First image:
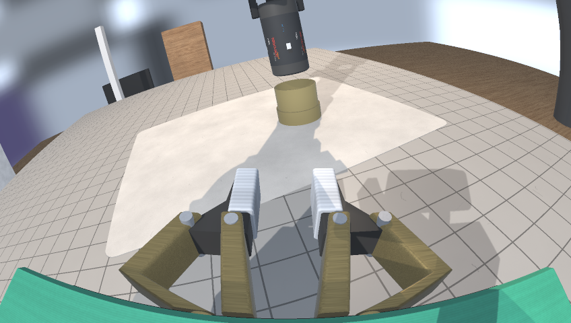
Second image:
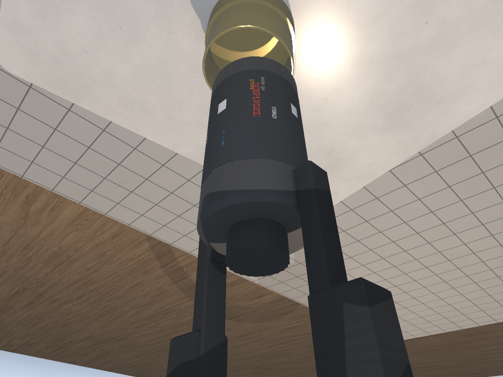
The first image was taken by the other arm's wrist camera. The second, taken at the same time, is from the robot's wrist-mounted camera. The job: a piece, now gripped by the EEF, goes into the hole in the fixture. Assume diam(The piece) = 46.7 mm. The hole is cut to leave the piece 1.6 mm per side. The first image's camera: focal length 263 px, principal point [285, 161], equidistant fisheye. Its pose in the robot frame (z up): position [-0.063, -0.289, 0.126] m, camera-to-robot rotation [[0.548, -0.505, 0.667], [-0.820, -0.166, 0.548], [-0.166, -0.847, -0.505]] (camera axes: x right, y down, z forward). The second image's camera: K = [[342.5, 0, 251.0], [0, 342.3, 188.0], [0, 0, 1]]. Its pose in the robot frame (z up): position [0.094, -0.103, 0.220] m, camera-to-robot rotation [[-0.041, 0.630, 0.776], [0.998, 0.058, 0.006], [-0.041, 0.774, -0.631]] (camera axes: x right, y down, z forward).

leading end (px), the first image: [291, 71]
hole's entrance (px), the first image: [294, 84]
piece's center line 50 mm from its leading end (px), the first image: [283, 33]
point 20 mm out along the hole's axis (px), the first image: [292, 68]
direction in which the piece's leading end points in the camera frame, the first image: [0.21, 0.85, 0.48]
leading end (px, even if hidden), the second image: [254, 93]
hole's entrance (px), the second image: [248, 71]
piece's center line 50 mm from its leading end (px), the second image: [255, 158]
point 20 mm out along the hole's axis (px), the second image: [246, 92]
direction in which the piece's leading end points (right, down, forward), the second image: [-0.01, -0.78, 0.63]
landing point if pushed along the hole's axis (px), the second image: [255, 77]
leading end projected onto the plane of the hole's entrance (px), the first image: [293, 83]
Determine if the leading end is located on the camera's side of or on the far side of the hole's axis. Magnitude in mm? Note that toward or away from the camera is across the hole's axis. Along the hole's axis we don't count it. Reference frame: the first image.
far side, 5.8 mm
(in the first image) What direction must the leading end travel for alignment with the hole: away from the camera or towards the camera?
towards
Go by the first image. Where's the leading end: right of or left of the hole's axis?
left
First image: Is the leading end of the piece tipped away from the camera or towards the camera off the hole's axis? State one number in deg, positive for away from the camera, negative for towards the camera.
-1
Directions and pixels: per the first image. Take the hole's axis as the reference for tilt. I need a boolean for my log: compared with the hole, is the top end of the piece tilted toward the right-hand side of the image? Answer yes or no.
no
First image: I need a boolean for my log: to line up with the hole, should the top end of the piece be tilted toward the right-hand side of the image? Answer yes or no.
yes
